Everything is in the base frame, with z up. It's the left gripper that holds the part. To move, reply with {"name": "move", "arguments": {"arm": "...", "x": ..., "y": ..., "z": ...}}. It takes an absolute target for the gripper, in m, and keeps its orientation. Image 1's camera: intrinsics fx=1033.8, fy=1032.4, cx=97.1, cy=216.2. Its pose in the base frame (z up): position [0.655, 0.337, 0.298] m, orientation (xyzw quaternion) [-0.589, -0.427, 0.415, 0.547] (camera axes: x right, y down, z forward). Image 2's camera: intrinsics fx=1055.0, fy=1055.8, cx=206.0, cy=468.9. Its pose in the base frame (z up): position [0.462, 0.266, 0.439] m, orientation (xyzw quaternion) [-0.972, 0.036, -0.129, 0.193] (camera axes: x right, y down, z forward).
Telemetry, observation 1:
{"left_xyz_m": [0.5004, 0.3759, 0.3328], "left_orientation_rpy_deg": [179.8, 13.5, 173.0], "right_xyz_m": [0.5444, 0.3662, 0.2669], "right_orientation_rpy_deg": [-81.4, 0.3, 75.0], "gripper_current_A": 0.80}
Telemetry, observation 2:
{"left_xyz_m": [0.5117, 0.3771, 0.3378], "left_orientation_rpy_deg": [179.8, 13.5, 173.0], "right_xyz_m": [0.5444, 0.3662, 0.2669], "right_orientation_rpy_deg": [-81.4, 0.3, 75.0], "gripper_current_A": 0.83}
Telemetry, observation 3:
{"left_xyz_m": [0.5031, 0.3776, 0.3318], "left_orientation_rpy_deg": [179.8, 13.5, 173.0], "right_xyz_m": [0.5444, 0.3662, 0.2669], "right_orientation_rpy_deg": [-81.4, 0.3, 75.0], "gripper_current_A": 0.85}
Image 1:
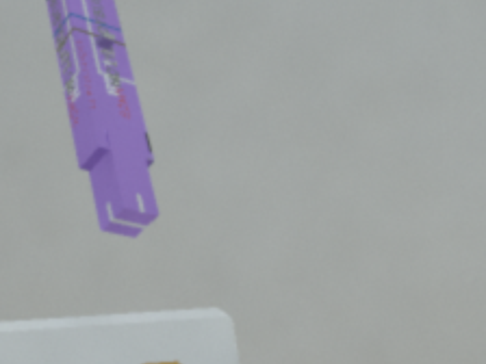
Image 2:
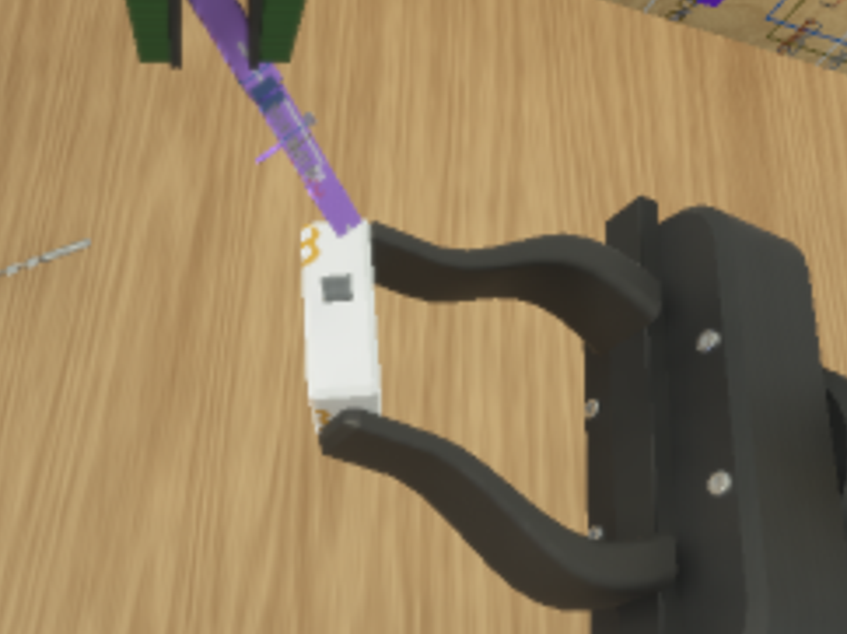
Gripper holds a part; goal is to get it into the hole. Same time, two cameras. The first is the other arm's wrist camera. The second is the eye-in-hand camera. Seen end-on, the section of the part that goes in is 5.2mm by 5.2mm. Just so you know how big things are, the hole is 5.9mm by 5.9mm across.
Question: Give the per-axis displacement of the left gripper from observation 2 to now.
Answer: [-0.0086, 0.0005, -0.0060]
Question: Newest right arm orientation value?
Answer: [-81.4, 0.3, 75.0]
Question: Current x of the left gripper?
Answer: 0.5031
